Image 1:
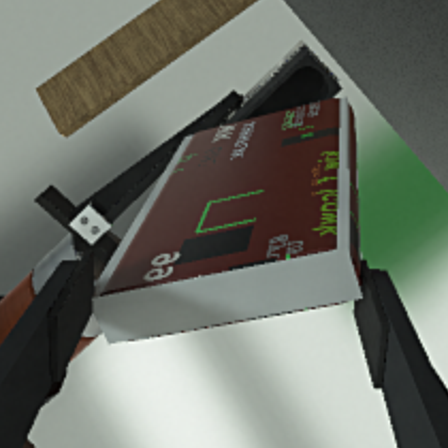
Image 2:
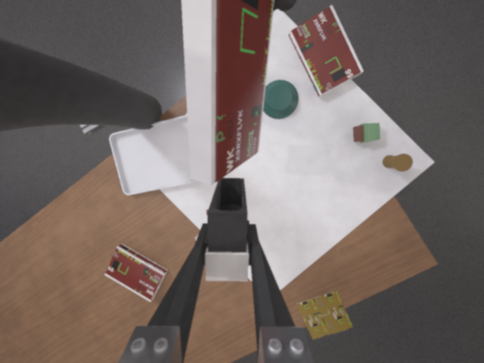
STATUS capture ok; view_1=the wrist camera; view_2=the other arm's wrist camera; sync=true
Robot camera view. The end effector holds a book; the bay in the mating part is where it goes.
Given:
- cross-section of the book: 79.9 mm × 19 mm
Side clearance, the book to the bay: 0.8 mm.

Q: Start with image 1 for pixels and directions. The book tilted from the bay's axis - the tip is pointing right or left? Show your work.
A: Tip at (270,133)
50 mm back along its center line: (256,182)
If it were straight, that would be at (272,162)
The difference has a component of 16.1 px left
At about 2.56 px/mm, that's 16.1 / 2.56 = 6.3 mm
Its tail end leans asin(6.3 / 50) = 7° that way, so its tip points right
=> Right
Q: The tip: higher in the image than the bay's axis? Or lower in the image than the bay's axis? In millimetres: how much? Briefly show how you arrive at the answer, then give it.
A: Tip at (270,133), bay at (263,130)
Gap along the axis ≈ 22.4 mm
Pushed straight in, it lands at (269,123)
Its miss has a component of 6.7 px up in the image
Scale that way ≈ 1.94 px/mm
Offset = 6.7 / 1.94 = 3.5 mm
=> Higher, 3.5 mm
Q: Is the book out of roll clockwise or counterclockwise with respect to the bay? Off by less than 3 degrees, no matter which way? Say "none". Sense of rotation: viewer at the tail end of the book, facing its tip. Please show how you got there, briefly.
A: Across its tip, its midline runs from (192,152) to (353,113)
Matched to the bay, that would run from (213,183) to (333,78)
So it's rolled about 27° clockwise
=> Clockwise
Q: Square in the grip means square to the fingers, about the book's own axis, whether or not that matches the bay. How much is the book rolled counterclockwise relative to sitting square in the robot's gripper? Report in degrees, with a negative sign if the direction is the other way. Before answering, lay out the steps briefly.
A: Across its tip, its midline runs from (192,152) to (353,113)
Square in the fingers, that would run from (187,126) to (355,141)
So it's rolled about 20° counterclockwise
=> 20
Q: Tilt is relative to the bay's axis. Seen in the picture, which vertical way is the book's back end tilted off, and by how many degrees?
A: Down, 10°
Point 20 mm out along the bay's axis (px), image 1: (263,139)
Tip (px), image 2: (230,162)
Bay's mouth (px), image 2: (230,190)
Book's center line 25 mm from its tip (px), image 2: (231,132)
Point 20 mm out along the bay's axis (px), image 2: (230,167)
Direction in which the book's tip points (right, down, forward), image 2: [-0.06, 0.88, 0.46]
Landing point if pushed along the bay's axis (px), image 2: (230,189)
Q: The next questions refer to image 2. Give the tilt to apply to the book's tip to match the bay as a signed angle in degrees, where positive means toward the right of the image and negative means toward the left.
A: +2°
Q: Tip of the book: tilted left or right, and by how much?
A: Left by 2°
